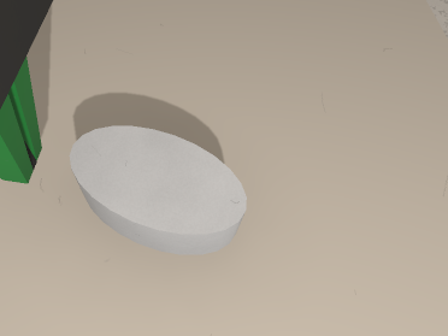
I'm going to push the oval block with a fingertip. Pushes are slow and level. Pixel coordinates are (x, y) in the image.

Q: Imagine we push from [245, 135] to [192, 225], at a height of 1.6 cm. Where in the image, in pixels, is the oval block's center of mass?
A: [156, 190]

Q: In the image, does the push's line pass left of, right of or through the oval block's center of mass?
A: Right of it

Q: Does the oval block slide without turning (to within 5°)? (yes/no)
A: no
